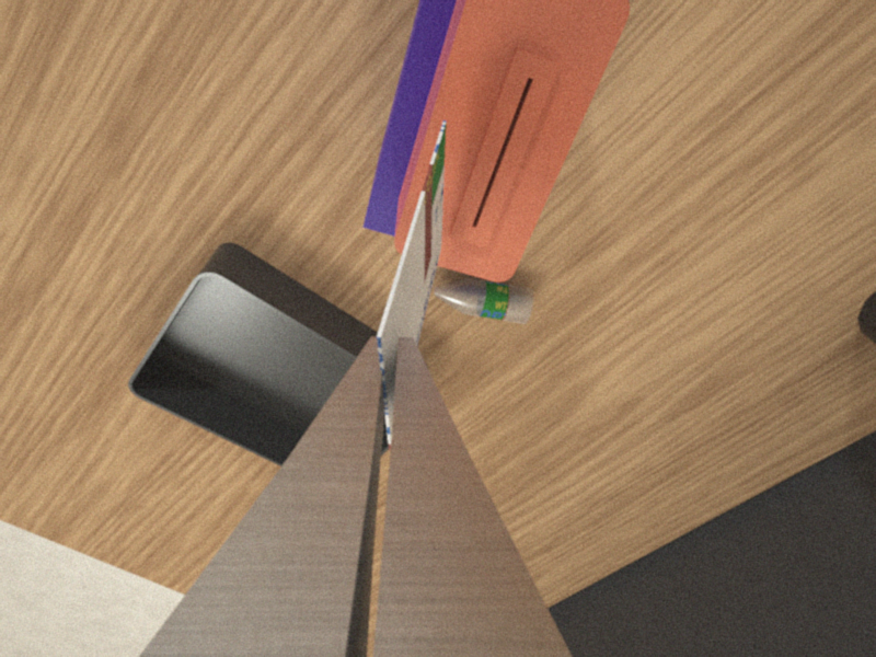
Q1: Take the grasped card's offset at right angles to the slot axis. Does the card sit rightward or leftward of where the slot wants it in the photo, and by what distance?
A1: Leftward, 22.4 mm

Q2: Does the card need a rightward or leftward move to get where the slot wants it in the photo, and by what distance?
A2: Rightward, 22.4 mm

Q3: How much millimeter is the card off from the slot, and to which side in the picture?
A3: 22.4 mm to the left

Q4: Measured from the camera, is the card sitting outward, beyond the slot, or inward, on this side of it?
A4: Outward

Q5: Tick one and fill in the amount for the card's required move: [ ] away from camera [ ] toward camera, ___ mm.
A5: Toward camera, 2.8 mm

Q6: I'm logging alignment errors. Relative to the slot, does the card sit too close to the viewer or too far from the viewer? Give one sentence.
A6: It sits too far from the viewer.

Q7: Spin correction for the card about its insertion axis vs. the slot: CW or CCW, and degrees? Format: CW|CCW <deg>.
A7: CW 15

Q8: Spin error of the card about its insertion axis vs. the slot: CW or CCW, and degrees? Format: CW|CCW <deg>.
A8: CCW 15

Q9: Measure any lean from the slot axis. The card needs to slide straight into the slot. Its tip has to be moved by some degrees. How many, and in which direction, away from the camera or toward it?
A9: 15 degrees, away from the camera.

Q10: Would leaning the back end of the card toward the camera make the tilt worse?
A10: No

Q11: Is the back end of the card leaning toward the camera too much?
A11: No

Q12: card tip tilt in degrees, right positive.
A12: 15

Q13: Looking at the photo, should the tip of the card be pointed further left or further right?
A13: It should be pointed further left.
